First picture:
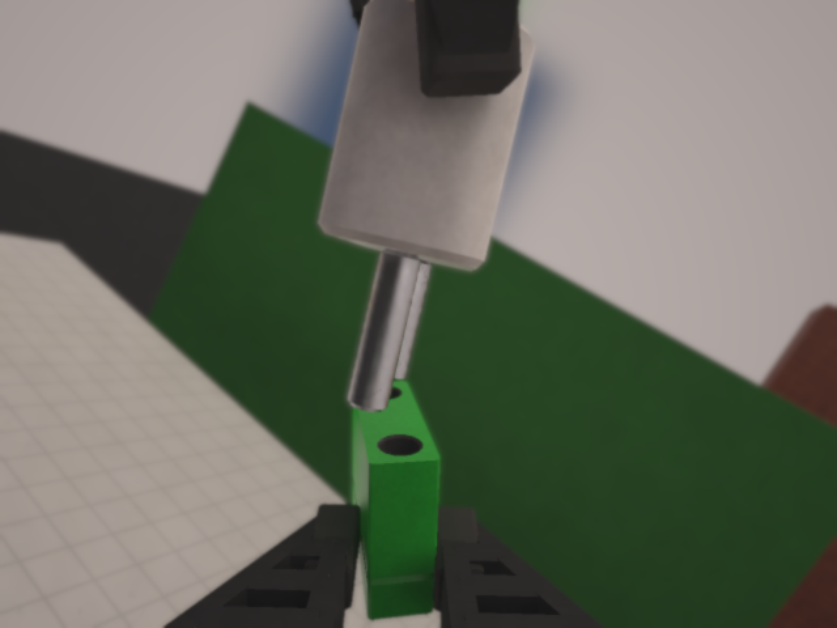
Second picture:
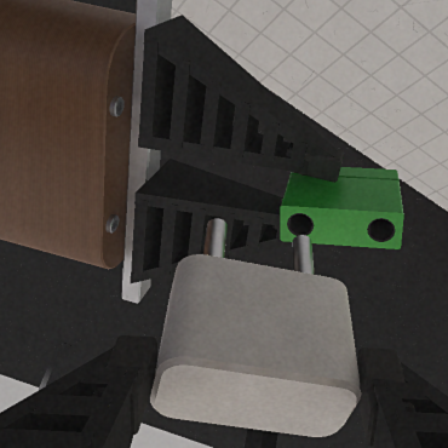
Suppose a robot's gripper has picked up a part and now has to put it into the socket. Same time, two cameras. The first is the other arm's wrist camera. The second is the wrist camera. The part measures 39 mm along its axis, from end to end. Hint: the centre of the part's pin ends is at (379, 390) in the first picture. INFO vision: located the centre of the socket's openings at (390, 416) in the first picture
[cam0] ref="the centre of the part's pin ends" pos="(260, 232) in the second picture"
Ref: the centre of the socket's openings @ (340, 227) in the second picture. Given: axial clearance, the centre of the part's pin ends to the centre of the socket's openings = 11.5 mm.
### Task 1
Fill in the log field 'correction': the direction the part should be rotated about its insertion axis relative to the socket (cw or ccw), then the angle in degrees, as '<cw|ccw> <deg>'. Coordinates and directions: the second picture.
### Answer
ccw 16

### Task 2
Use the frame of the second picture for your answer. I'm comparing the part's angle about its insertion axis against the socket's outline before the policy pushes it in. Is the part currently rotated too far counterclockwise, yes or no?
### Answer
No.

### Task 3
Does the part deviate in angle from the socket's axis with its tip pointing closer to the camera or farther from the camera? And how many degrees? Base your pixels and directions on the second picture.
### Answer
12 deg closer

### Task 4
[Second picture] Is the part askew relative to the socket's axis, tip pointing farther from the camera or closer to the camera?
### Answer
Closer

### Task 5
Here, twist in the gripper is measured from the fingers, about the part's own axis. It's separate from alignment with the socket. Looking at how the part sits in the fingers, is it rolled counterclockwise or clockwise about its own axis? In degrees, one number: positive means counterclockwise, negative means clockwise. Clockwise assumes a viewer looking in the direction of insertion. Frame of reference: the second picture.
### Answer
-12

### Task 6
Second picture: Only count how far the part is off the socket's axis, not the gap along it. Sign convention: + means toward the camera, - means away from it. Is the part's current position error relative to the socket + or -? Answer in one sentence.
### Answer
The error is +.

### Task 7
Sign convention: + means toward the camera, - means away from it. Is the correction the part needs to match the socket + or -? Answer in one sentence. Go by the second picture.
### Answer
The correction is -.

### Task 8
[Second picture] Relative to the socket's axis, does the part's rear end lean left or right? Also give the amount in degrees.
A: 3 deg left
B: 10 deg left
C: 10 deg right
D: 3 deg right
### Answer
C

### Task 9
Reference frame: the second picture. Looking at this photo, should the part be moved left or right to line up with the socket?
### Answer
It should be moved right.

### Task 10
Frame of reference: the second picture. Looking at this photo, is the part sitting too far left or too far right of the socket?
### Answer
It's sitting too far left.
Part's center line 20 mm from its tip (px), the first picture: (416, 229)
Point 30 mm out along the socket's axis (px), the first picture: (395, 221)
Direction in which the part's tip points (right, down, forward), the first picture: [-0.23, 0.97, 0.07]
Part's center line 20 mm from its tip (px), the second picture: (258, 306)
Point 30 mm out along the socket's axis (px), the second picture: (334, 307)
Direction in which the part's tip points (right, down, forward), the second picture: [-0.01, -0.58, 0.81]
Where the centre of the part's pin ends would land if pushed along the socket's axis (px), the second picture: (268, 208)
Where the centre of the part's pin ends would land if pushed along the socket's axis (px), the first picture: (378, 475)

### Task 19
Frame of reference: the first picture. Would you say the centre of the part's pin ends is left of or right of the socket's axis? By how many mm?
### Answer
2 mm left

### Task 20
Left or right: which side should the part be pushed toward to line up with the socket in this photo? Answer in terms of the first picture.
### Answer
right

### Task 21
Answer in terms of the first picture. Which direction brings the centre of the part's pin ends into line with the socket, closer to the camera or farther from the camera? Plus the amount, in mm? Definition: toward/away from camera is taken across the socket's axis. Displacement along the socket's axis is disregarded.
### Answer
18 mm farther
